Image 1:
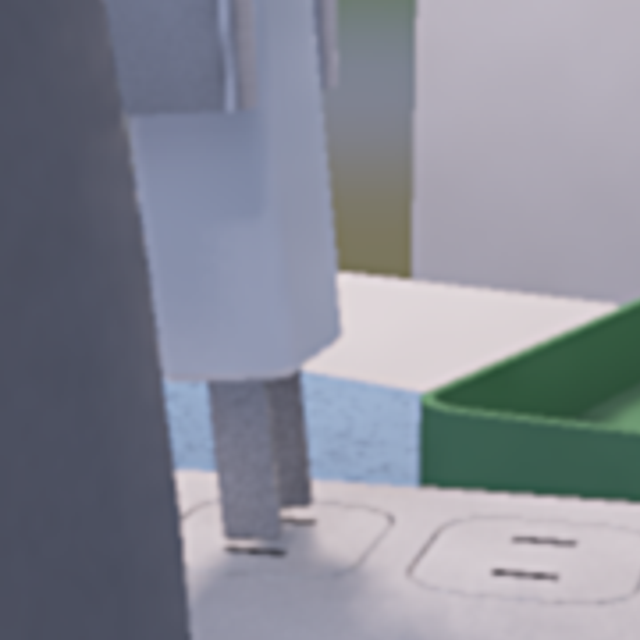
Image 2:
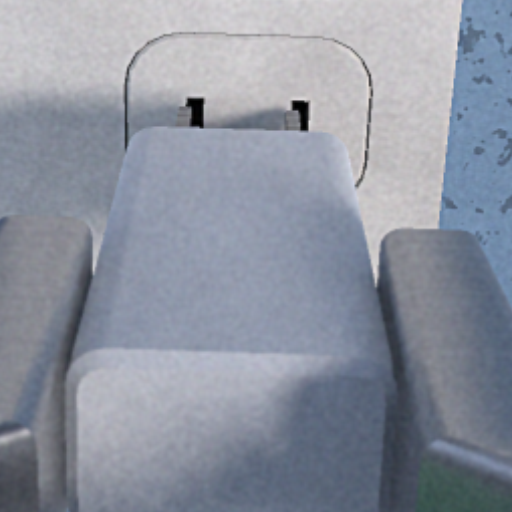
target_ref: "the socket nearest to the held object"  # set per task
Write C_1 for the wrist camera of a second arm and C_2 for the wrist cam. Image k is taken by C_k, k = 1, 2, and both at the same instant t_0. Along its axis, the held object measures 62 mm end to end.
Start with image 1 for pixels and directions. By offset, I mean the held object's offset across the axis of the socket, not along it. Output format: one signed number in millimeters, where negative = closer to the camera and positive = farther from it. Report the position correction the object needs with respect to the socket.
1.1
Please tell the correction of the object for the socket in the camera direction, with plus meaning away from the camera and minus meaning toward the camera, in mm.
+1.1 mm
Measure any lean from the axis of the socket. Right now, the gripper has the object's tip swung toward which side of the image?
Right
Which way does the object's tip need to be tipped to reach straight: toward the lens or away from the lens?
Away from the lens, by 2°.
